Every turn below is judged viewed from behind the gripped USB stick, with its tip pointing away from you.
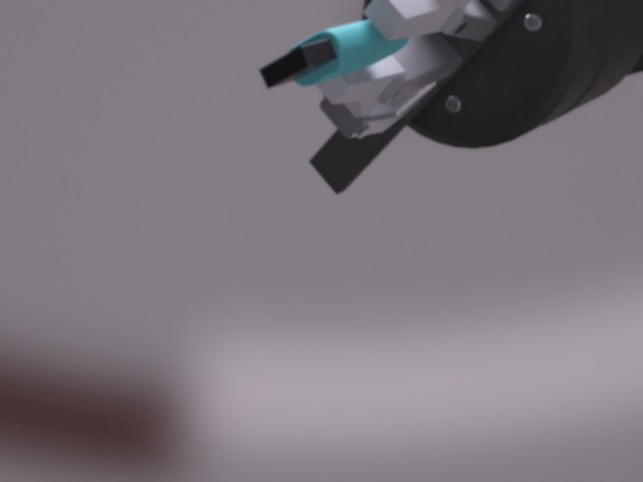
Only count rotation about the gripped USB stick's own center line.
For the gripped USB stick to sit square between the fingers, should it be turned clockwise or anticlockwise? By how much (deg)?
20° clockwise
